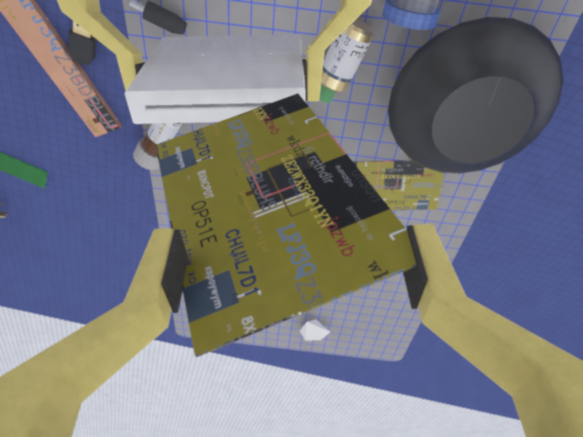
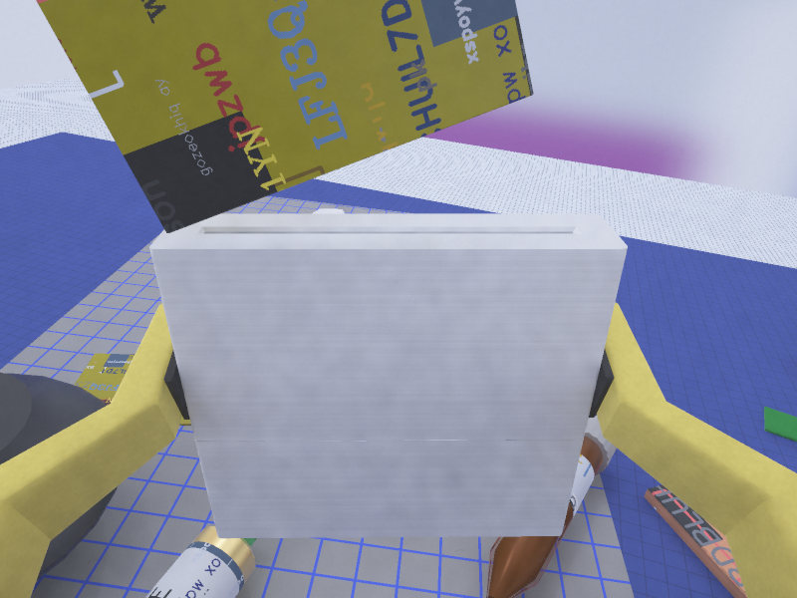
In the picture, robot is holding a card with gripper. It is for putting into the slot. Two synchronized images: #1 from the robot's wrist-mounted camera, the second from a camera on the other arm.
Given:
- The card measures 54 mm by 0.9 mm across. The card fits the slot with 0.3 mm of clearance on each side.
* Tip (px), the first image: x=228, y=119
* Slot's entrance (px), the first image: x=217, y=106
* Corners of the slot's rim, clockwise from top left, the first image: x=146, y=105, x=287, y=103, x=287, y=106, x=147, y=109
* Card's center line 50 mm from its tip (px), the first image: x=268, y=204
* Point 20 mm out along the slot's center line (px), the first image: x=209, y=133
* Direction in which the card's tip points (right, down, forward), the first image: [-0.32, -0.64, 0.70]
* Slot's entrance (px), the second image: x=389, y=230
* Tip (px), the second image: x=351, y=163
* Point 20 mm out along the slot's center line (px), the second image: x=389, y=86
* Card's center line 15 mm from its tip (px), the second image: x=310, y=51
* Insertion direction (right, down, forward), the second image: [0.00, 0.86, 0.51]
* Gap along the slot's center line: 9.9 mm
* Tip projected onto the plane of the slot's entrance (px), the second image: x=354, y=229
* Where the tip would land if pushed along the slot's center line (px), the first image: x=231, y=106

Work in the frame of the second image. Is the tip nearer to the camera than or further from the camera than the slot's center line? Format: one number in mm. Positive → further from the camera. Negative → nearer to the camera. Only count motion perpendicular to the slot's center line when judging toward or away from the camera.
0.4

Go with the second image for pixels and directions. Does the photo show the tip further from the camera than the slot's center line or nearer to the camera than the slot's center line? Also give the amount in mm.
Further, 0.4 mm

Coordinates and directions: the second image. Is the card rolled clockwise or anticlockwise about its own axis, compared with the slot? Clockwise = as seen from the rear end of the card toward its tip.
Anticlockwise

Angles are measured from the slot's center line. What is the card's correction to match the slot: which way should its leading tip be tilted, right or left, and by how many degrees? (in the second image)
Left, 18 degrees

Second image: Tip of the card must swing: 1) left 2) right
1

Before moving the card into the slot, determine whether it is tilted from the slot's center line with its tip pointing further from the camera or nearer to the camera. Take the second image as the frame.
Nearer

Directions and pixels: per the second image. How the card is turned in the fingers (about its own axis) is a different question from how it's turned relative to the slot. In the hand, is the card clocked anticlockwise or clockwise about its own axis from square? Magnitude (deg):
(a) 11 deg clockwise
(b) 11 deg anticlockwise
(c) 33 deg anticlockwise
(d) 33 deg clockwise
b
